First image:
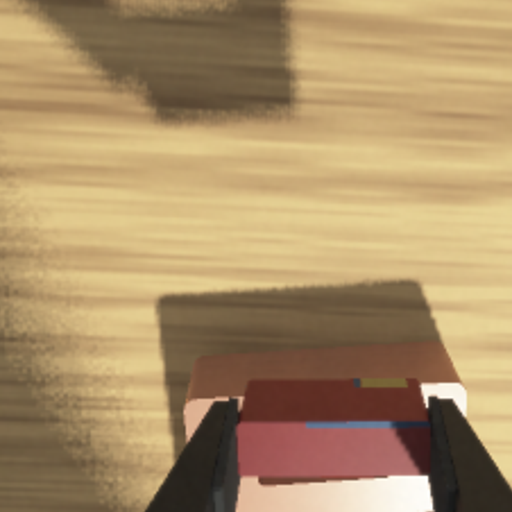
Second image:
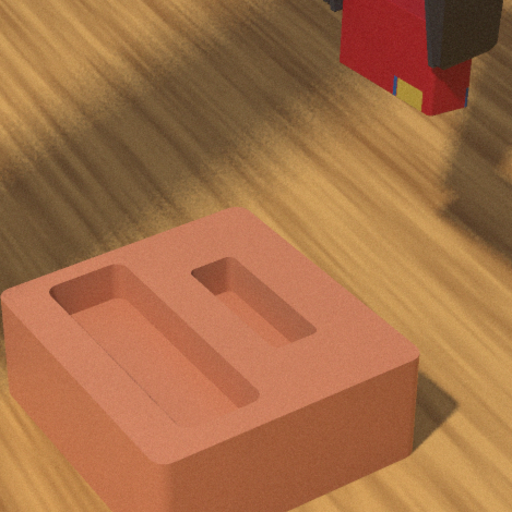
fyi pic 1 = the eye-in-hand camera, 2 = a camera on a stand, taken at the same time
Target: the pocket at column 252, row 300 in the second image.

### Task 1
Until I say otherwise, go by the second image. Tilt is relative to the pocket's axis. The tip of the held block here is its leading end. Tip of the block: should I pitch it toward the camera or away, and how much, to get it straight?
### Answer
Away, 5°
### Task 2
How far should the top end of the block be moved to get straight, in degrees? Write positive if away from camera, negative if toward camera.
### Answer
-5°
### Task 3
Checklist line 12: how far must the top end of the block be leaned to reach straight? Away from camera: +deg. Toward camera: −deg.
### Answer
-5°
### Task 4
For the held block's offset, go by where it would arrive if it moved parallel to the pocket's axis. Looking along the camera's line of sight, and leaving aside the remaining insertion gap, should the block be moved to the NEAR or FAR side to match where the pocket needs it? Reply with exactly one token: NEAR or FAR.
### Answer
NEAR
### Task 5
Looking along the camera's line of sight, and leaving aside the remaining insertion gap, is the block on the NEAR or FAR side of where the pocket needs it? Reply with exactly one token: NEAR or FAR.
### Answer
FAR
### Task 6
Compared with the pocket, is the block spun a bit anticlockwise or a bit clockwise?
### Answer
clockwise
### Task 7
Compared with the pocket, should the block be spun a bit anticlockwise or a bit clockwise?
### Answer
anticlockwise
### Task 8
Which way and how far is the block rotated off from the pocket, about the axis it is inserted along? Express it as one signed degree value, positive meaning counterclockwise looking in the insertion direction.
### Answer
-2°
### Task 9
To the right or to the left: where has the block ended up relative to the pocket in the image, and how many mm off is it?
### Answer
To the right, 36.2 mm
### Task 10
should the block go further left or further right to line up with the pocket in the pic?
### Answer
further left
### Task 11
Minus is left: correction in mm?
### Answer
-36.2 mm
